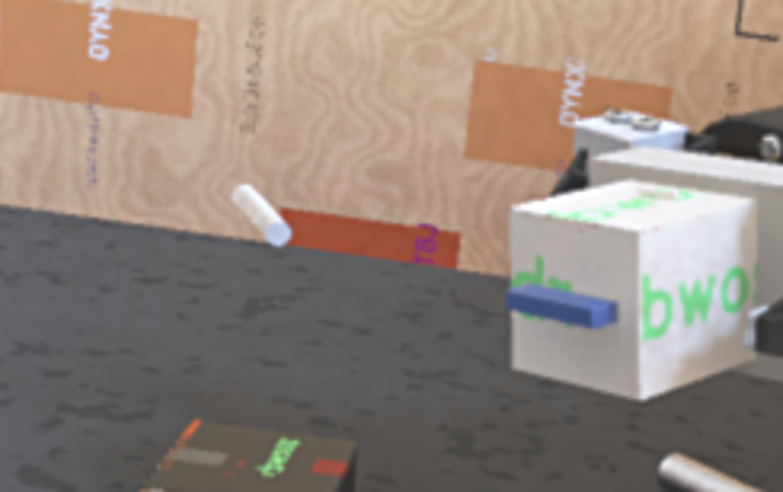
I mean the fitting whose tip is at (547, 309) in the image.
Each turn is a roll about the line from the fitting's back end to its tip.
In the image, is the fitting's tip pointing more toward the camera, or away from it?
Toward
